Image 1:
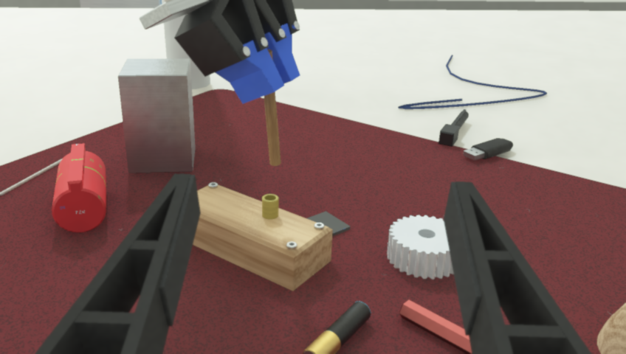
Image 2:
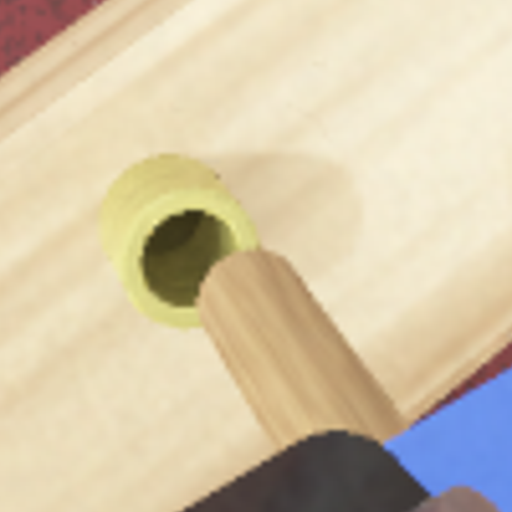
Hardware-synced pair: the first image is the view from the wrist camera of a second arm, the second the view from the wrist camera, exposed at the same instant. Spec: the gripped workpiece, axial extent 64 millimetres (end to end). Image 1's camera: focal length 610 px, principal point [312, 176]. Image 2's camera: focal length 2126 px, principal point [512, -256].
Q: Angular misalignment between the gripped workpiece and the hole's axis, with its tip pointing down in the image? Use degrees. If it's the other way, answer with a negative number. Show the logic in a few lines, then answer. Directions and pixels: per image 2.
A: Tip at [249, 299]
10 mm back along its center line: [293, 366]
If it were straight, that would be at [285, 349]
The difference has a component of 18.4 px down in the image
At about 18.75 px/mm, that's 18.4 / 18.75 = 1.0 mm
Its rear end leans asin(1.0 / 10) = 6° that way, so its tip points up in the image
Answer: -6
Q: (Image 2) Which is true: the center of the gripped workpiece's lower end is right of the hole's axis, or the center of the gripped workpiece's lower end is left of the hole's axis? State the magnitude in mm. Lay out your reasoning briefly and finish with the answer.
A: Tip at [249, 299], hole at [191, 260]
Gap along the axis ≈ 21.0 mm
Pushed straight in, it lands at [190, 216]
Its miss has a component of 0.9 px left
Scale that way ≈ 14.96 px/mm
Offset = 0.9 / 14.96 = 0.1 mm
Answer: left, 0.1 mm
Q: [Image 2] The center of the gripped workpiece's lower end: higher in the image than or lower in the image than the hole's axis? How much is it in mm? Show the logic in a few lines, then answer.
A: Tip at [249, 299], hole at [191, 260]
Gap along the axis ≈ 21.0 mm
Pushed straight in, it lands at [190, 216]
Its miss has a component of 43.6 px up in the image
Scale that way ≈ 14.88 px/mm
Offset = 43.6 / 14.88 = 2.9 mm
Answer: higher, 2.9 mm
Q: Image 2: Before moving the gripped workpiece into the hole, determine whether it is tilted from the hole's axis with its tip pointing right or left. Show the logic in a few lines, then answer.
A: Tip at [249, 299]
10 mm back along its center line: [293, 366]
If it were straight, that would be at [285, 349]
The difference has a component of 8.8 px right
At about 18.63 px/mm, that's 8.8 / 18.63 = 0.5 mm
Its rear end leans asin(0.5 / 10) = 3° that way, so its tip points left
Answer: left
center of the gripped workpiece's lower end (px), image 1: [275, 163]
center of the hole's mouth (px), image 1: [270, 197]
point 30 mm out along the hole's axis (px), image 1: [270, 148]
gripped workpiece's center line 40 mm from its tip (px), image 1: [269, 96]
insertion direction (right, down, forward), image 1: [-0.03, 0.90, 0.44]
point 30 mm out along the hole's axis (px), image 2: [282, 398]
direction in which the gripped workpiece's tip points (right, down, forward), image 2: [-0.35, -0.11, 0.93]
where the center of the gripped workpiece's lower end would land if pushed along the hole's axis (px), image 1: [275, 196]
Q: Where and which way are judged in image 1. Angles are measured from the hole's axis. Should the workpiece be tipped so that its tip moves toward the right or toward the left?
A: Its tip should move toward the left.
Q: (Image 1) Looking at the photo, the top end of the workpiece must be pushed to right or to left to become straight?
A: right
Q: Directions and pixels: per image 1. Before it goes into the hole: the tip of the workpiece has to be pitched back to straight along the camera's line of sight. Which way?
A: Toward the lens
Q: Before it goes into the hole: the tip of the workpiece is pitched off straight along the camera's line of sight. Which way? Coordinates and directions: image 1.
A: Away from the lens
